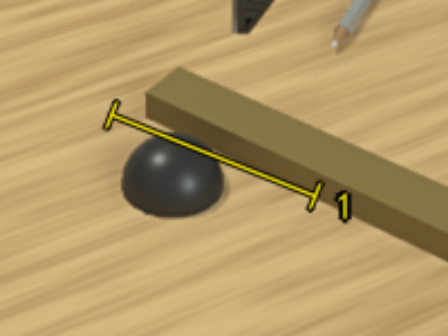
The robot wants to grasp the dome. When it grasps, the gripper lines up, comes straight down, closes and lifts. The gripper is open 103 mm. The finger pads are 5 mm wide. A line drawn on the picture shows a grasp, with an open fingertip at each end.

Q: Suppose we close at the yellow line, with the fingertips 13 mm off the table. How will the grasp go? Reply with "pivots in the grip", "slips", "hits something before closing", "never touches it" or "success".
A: slips
